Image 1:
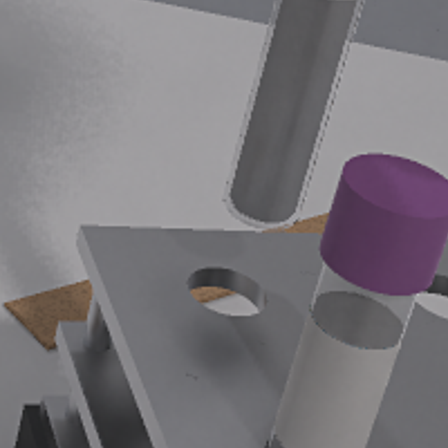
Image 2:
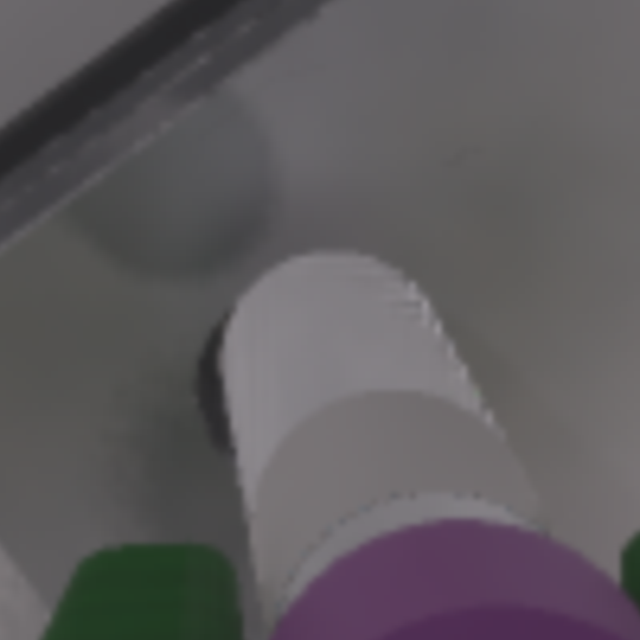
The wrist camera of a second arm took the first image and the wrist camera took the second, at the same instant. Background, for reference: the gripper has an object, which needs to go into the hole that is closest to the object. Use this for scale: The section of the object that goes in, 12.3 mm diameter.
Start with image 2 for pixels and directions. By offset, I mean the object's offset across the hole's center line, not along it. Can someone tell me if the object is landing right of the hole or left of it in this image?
It's landing right of it.
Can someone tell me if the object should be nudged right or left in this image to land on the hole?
It should be nudged left.
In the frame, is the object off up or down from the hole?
up
